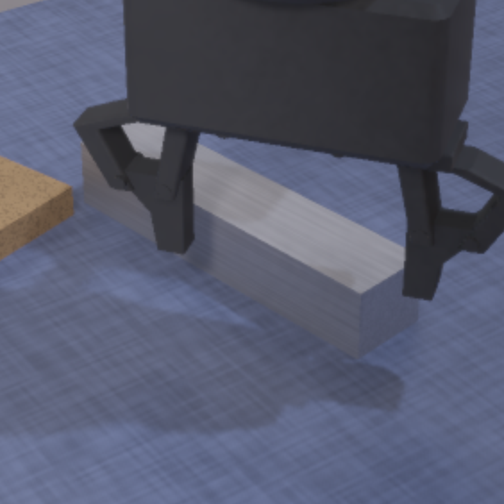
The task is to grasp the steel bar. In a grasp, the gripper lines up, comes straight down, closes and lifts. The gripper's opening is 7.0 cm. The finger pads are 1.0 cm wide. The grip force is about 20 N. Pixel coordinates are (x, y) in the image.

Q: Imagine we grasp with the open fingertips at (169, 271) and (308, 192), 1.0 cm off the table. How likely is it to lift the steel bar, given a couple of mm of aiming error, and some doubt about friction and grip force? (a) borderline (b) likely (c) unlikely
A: b
